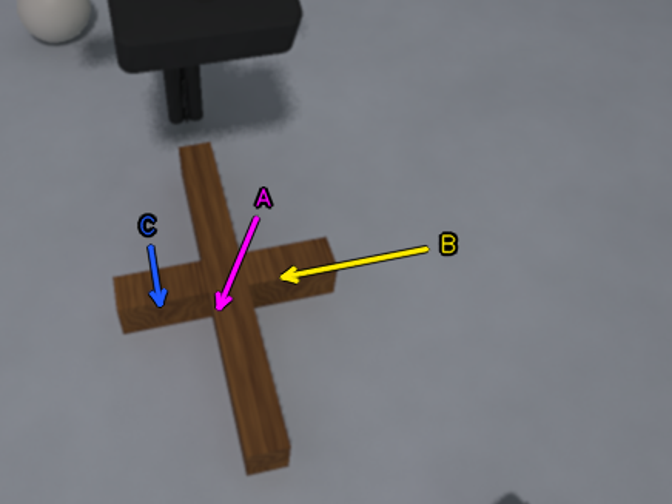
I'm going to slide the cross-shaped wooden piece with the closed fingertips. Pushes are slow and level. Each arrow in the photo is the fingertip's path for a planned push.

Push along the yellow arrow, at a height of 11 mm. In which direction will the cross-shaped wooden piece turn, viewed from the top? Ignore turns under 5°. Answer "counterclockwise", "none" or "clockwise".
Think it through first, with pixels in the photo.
The push goes from (426, 249) to (283, 277).
In the photo, it goes mostly left.
The center of mass is at (225, 285).
The push's line passes through the center of mass.
Pushing left, through the center of mass, slides it with almost no turn.
Answer: none
